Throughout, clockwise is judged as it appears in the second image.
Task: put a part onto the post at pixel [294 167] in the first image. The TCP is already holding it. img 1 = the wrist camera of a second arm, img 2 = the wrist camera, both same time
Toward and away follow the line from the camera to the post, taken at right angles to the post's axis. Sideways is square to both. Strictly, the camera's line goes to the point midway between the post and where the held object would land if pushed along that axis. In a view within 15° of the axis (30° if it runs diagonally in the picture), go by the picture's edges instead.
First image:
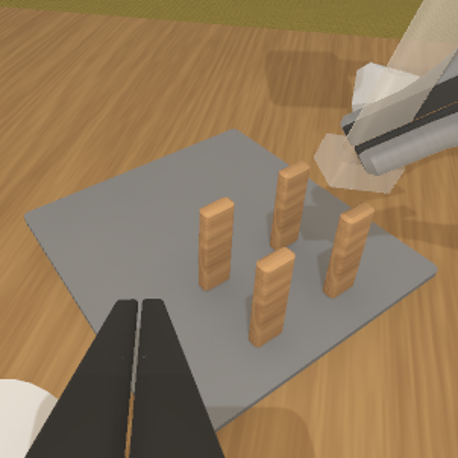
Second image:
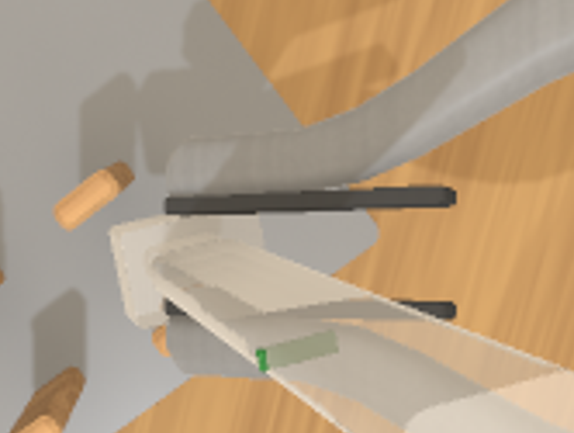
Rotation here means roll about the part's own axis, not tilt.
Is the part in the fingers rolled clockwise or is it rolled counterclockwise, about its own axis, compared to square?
counterclockwise

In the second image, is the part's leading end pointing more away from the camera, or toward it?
away
